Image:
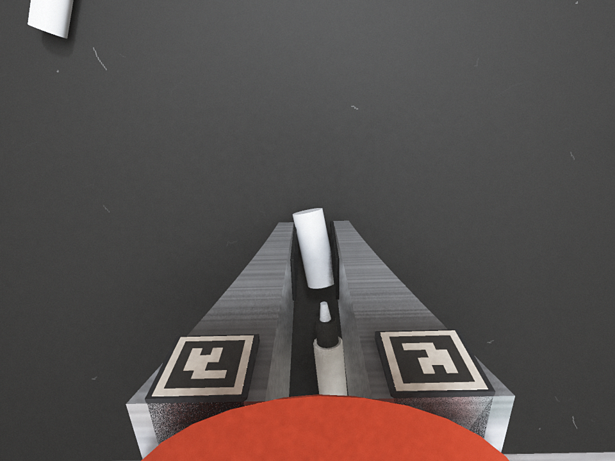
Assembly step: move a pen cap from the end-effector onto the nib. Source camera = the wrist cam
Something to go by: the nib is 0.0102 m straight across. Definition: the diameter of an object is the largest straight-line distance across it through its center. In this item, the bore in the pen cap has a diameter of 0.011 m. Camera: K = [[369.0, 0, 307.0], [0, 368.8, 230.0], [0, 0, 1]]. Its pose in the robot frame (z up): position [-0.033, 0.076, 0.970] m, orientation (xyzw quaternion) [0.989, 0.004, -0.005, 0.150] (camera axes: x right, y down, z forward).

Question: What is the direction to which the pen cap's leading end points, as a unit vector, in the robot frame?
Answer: [0.21, -0.97, 0.13]
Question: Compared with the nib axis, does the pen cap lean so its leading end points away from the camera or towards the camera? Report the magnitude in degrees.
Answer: 8° towards
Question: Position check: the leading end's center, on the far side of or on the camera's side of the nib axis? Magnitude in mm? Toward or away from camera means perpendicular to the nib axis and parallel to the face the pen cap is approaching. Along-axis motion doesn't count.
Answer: 5.4 mm to the far side
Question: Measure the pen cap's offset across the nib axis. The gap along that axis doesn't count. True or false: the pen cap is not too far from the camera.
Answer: False
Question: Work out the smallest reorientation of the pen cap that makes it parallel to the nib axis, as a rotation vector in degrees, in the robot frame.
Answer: [8, 1, -6]
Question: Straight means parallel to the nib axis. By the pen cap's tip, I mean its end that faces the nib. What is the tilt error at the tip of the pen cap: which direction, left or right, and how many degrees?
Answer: Right, 6°
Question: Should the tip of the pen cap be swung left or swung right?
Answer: It should be swung left.
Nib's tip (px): (323, 303)
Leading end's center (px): (322, 283)
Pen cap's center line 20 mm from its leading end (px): (313, 241)
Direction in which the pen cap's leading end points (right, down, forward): [0.20, 0.97, 0.16]
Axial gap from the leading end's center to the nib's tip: 7.1 mm
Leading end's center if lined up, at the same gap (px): (322, 288)
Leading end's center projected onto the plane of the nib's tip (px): (323, 297)
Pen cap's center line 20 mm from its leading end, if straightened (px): (318, 242)
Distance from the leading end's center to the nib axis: 5.4 mm
